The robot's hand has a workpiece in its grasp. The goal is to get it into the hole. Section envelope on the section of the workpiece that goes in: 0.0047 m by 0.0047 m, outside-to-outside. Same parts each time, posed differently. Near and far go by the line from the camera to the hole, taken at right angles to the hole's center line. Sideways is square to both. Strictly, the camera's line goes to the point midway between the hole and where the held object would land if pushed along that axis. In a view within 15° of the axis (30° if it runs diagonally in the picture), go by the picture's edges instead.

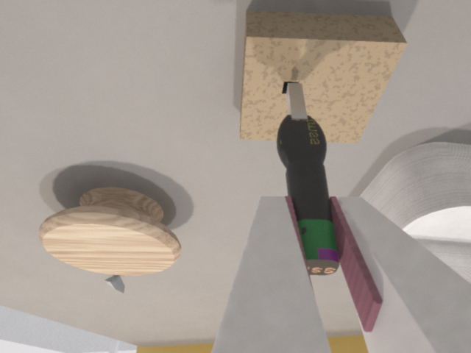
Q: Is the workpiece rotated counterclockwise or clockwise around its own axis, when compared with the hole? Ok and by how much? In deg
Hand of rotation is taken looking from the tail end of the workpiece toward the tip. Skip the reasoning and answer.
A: Counterclockwise, 2 deg
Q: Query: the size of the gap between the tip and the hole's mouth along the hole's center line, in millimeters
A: 4.5 mm

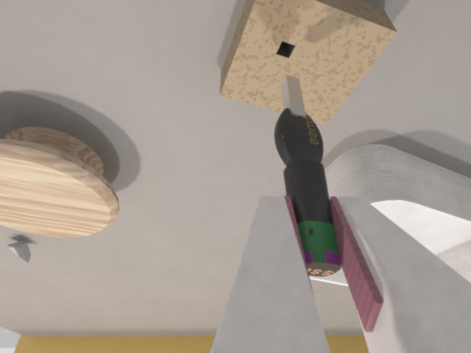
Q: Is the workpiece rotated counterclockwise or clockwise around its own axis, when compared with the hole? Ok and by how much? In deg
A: Counterclockwise, 2 deg
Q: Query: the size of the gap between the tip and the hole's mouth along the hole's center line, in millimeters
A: 17.0 mm

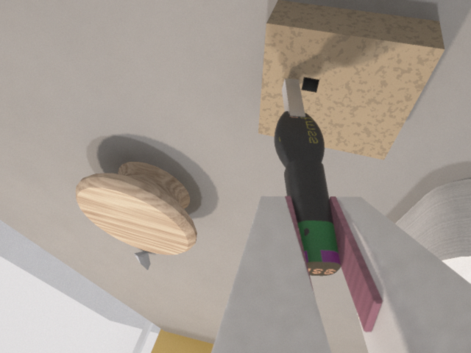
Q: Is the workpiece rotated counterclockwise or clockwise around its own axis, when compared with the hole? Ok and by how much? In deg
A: Clockwise, 6 deg
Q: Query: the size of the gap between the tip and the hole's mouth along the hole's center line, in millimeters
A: 2.6 mm

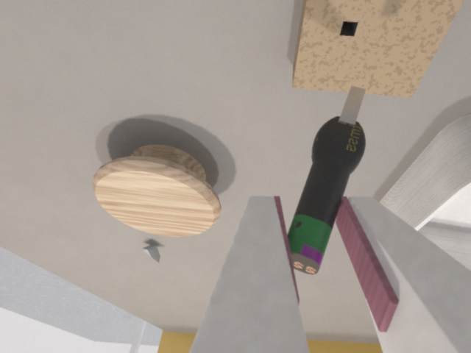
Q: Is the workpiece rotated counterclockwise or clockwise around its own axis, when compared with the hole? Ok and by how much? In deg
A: 0 deg
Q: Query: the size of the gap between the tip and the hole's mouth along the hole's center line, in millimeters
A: 27.7 mm

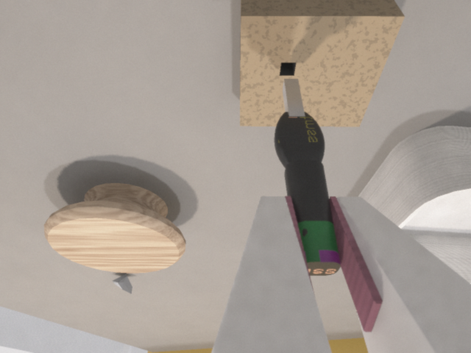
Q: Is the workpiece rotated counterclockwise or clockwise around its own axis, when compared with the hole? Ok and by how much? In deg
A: 0 deg
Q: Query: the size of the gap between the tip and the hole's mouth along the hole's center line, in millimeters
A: 8.8 mm

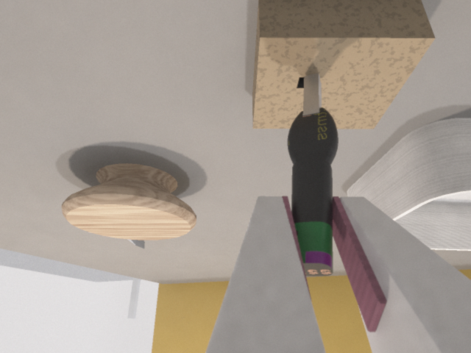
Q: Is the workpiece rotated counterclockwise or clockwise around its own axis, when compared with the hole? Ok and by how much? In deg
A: Counterclockwise, 23 deg
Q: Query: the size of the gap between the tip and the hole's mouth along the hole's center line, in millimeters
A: 1.3 mm

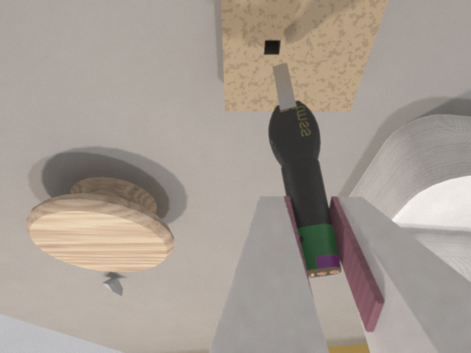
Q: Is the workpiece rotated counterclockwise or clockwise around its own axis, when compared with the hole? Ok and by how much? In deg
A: Counterclockwise, 17 deg
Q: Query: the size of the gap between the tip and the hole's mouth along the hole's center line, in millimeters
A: 10.9 mm

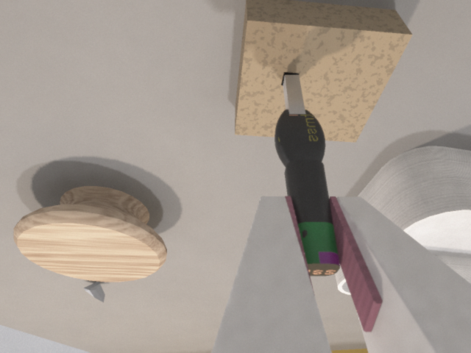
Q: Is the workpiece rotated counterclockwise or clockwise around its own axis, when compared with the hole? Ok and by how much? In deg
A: Counterclockwise, 5 deg
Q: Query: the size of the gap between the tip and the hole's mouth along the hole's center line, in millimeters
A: 2.7 mm
